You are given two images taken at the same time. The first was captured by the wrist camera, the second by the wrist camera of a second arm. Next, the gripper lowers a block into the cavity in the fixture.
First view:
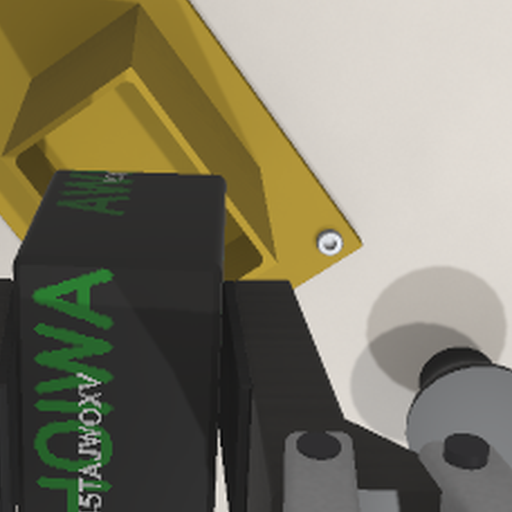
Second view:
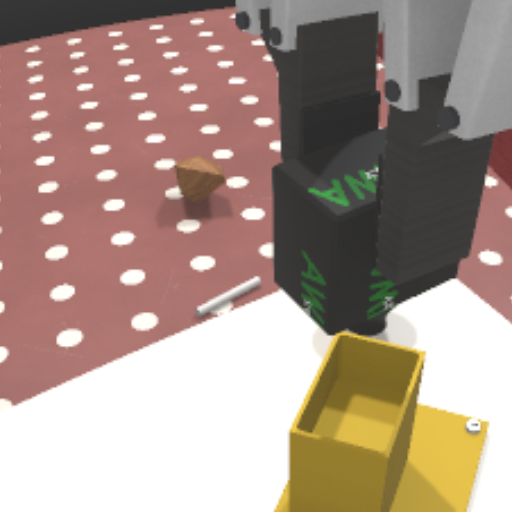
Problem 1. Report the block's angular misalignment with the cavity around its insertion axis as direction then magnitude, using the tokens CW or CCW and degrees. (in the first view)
CW 36
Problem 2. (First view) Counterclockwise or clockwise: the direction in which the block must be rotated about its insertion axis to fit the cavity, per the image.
counterclockwise
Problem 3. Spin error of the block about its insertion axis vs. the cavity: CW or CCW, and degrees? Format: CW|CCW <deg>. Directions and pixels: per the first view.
CW 36
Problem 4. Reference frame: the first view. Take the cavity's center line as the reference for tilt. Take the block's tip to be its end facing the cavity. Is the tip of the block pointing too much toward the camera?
No
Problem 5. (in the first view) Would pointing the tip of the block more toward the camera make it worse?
No
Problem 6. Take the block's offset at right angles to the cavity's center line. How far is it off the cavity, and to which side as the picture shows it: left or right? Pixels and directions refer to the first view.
0.7 mm to the right
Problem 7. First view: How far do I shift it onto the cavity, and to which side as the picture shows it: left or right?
0.7 mm to the left
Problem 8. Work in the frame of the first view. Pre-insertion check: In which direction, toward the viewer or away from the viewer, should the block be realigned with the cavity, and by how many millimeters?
Away from the viewer, 1.0 mm
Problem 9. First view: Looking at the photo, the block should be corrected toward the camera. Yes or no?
No
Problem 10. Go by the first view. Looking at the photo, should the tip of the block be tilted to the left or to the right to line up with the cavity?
To the left.
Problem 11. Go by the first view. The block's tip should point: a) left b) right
a
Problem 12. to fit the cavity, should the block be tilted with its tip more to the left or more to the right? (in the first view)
left
